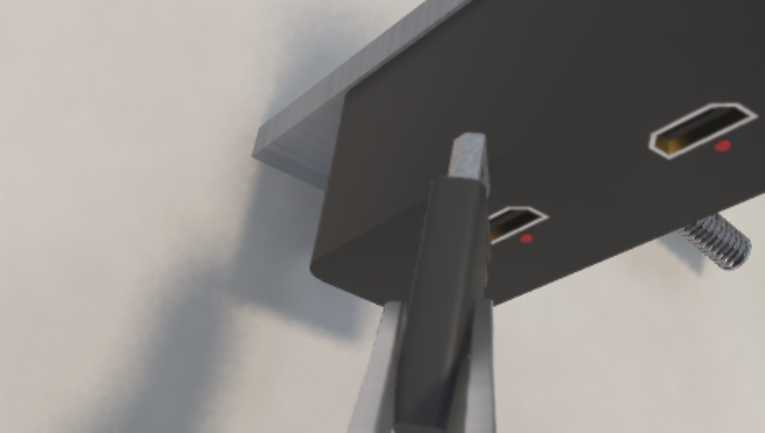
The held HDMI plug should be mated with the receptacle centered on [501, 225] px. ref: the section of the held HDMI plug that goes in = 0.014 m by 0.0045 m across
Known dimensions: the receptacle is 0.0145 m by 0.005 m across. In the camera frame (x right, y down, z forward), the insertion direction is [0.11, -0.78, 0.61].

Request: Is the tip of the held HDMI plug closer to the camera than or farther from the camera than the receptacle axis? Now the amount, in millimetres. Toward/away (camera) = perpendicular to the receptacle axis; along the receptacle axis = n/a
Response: Closer, 21.7 mm

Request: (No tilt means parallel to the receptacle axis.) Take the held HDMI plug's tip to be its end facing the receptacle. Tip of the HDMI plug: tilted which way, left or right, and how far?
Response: 2° to the right

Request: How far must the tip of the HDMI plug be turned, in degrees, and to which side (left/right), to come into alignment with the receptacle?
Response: 2 degrees, left

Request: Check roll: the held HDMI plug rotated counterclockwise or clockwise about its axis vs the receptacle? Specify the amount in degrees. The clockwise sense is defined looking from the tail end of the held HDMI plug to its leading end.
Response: Counterclockwise, 42 degrees

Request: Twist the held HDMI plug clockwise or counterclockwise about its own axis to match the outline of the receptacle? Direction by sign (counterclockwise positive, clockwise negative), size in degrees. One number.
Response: -42

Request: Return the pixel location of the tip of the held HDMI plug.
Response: (472, 158)

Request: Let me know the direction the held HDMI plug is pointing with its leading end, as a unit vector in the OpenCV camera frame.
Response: [0.15, -0.77, 0.61]

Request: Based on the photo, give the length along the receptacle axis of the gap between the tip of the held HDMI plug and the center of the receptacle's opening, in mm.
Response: 1.4 mm

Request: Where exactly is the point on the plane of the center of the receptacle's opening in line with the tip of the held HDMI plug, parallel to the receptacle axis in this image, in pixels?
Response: (473, 150)

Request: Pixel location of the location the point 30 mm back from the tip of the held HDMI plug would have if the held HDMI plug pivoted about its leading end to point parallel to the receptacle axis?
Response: (449, 357)
